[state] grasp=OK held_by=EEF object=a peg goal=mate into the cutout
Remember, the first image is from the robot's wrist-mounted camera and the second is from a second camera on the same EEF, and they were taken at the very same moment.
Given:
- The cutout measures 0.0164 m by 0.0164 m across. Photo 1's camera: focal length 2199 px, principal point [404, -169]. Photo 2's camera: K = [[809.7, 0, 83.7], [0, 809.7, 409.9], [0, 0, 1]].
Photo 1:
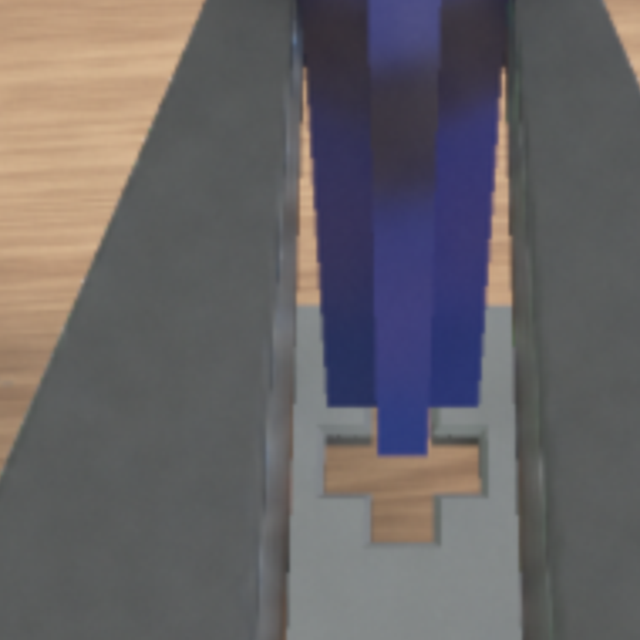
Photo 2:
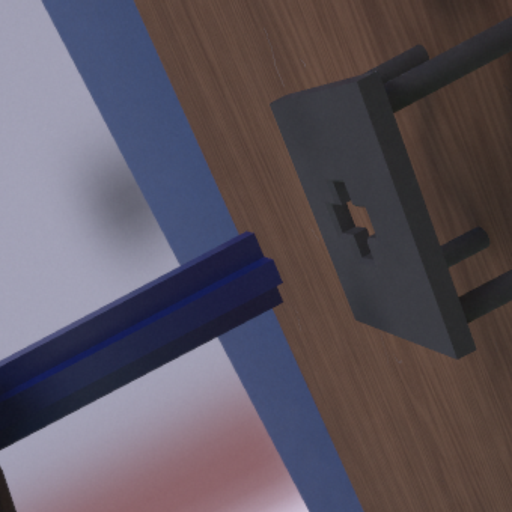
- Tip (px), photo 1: [402, 383]
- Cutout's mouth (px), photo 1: [402, 461]
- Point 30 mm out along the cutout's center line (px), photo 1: [401, 339]
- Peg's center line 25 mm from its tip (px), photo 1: [403, 268]
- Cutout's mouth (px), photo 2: [350, 223]
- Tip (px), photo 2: [264, 266]
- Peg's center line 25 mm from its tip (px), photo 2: [151, 326]
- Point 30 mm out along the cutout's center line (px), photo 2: [213, 295]
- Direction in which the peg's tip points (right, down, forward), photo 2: [0.89, -0.46, -0.03]
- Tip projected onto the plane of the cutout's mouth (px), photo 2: [349, 222]
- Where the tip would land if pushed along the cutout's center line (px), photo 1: [402, 455]

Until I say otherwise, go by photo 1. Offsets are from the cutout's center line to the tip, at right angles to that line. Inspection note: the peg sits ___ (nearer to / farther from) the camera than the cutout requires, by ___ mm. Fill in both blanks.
Farther from, 0.7 mm

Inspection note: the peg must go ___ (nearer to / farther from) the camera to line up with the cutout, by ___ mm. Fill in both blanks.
Nearer to, 0.7 mm

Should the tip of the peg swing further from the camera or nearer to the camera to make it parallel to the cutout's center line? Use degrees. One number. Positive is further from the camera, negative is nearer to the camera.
0
